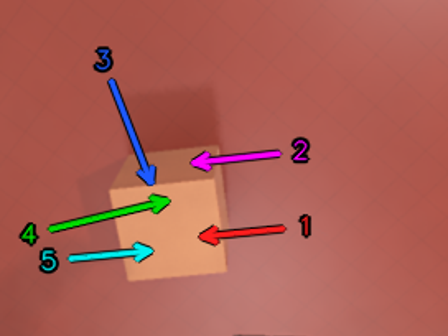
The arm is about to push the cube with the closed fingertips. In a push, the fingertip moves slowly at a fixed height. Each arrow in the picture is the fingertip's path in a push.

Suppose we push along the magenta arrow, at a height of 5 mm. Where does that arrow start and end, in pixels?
From (278, 153) to (194, 162)

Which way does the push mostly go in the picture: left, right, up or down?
left

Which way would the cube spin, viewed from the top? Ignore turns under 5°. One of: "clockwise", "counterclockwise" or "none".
counterclockwise
